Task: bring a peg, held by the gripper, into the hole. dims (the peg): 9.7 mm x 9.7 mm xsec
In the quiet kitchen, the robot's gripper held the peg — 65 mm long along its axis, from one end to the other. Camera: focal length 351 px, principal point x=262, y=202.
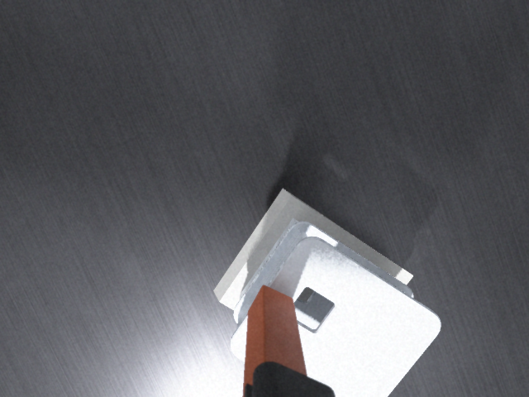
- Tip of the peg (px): x=270, y=305
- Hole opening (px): x=311, y=310
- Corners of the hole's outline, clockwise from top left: x=306, y=286, x=337, y=304, x=315, y=333, x=285, y=315
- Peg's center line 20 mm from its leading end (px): x=273, y=351
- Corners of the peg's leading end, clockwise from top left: x=262, y=283, x=294, y=298, x=277, y=326, x=247, y=312
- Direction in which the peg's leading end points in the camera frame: [-0.01, -0.23, 0.97]
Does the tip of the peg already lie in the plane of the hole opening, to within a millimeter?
Yes
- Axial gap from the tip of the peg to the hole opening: 0.3 mm
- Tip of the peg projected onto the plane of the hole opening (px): x=270, y=304
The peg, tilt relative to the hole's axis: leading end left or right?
Right
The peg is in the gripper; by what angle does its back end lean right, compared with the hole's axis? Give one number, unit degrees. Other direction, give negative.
-2
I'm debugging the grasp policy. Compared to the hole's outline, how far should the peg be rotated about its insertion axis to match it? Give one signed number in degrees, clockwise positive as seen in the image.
6°
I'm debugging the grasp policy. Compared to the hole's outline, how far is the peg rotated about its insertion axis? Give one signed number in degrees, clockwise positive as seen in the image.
-6°
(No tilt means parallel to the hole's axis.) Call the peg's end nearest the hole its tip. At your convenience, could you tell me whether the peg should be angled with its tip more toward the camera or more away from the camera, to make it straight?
Away
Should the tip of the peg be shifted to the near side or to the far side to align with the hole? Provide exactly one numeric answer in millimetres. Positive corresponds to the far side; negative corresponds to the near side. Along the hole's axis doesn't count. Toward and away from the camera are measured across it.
4.3
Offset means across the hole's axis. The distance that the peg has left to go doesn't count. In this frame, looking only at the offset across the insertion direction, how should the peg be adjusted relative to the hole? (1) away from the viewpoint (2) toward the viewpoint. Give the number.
1
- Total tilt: 2 degrees
